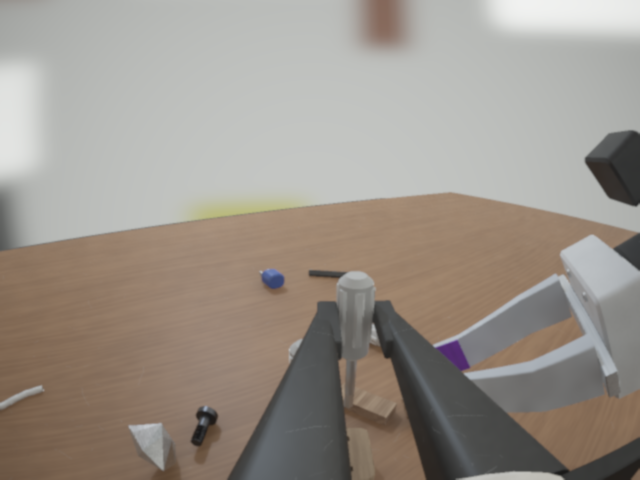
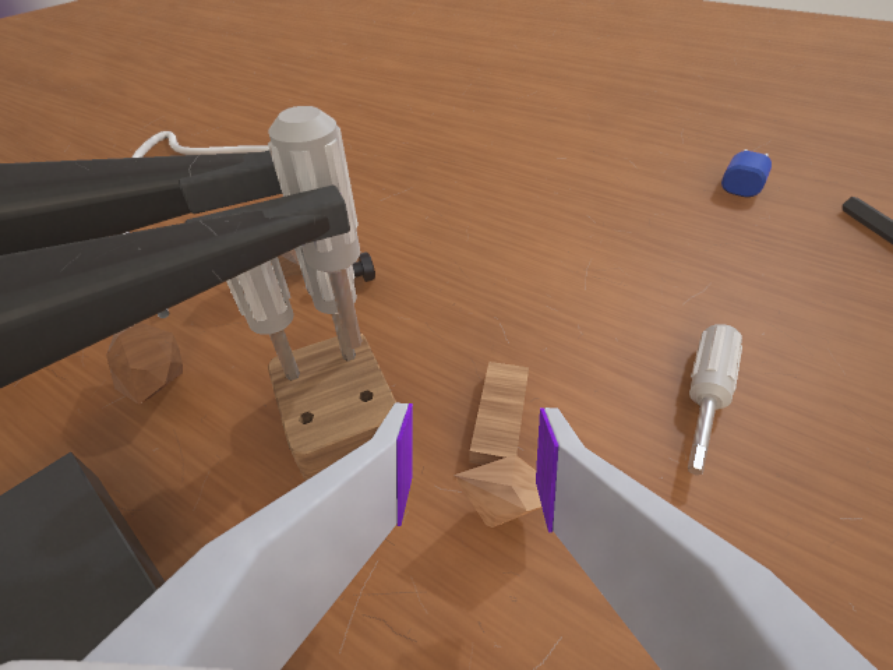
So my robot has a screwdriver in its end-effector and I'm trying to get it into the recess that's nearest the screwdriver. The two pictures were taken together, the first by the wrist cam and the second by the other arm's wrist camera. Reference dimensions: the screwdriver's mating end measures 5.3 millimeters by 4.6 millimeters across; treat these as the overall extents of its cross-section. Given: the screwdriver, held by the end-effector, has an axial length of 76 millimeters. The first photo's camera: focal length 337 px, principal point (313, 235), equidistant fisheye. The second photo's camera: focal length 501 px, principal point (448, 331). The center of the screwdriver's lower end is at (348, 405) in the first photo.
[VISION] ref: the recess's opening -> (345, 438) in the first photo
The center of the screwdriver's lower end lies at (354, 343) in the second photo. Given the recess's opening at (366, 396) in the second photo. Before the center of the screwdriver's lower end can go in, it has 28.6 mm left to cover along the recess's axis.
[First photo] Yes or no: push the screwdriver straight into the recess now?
Yes. It's lined up and straight, so guide it straight in.
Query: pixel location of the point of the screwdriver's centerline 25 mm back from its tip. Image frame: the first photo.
(351, 369)
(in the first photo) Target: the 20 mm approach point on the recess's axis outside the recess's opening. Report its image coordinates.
(347, 416)
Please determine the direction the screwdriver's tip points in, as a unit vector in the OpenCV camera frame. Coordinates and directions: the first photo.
[0.00, 0.96, 0.27]
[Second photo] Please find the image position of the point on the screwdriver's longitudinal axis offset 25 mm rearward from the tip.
(340, 286)
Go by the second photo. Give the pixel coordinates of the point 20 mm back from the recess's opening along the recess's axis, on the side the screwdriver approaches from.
(358, 361)
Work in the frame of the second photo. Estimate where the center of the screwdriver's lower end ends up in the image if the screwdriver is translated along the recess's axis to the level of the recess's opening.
(366, 395)
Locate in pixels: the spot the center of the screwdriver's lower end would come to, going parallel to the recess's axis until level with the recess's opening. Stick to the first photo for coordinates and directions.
(345, 438)
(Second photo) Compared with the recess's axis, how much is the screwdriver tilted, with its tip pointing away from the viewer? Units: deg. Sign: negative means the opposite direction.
0
